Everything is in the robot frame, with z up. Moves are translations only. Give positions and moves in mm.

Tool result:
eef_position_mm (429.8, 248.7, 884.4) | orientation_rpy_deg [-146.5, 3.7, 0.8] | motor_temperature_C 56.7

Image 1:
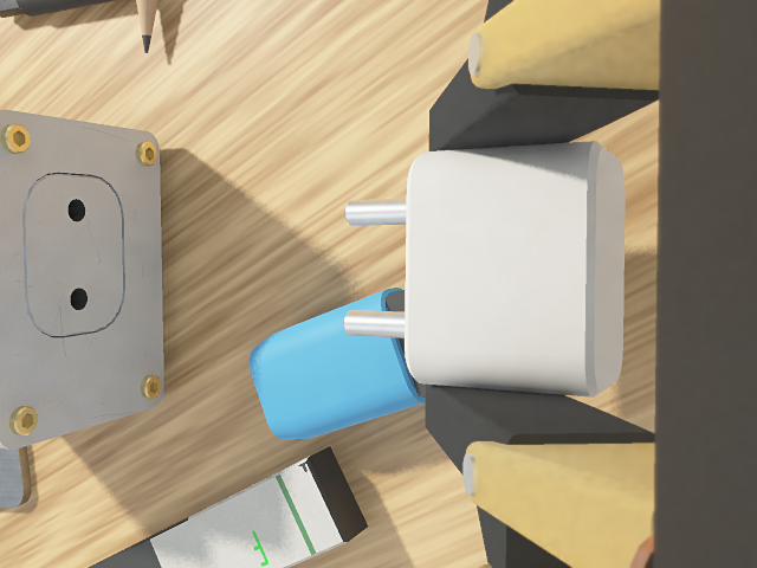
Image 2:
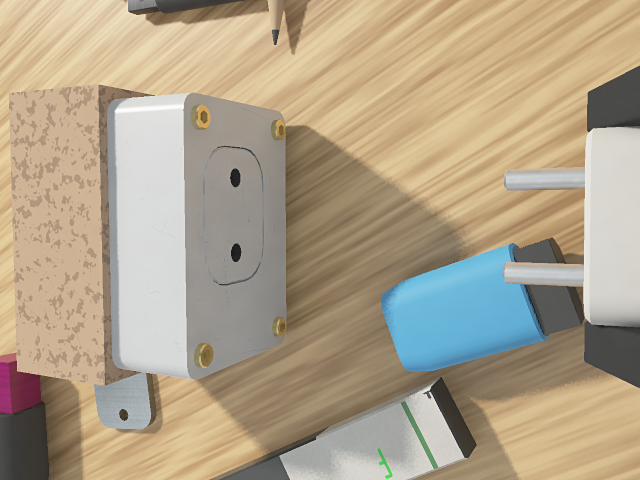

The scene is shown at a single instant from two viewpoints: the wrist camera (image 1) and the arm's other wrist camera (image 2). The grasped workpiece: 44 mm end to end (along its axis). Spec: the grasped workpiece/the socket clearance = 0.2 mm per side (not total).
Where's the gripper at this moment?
(429.8, 248.7, 884.4)

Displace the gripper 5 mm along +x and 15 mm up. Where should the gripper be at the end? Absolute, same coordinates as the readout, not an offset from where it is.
(434.8, 248.7, 899.4)
